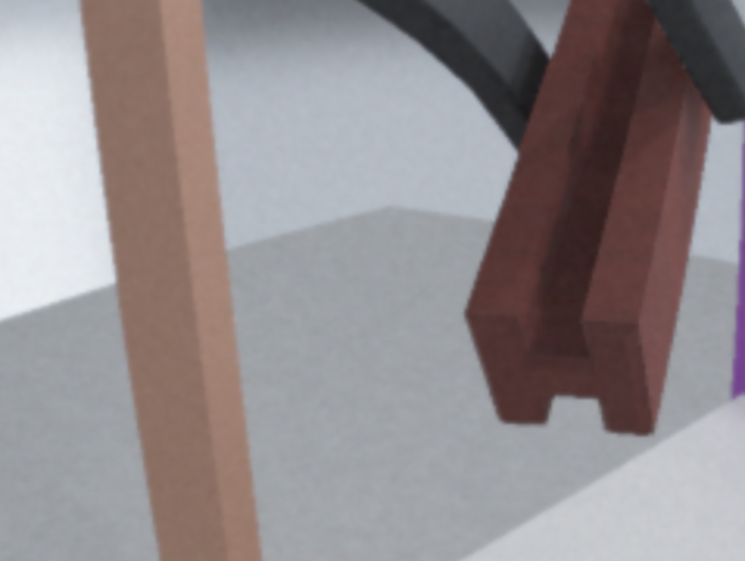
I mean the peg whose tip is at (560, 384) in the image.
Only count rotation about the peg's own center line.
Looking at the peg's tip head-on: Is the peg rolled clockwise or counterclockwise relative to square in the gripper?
Clockwise

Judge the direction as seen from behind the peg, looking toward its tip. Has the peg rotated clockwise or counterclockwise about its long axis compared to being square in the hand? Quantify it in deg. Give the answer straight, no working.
Counterclockwise, 20°

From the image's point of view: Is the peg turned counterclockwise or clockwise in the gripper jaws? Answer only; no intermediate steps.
Clockwise

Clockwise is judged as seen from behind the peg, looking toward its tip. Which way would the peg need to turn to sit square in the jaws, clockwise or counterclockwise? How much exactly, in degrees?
Clockwise, 20°

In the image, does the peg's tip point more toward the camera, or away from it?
Toward
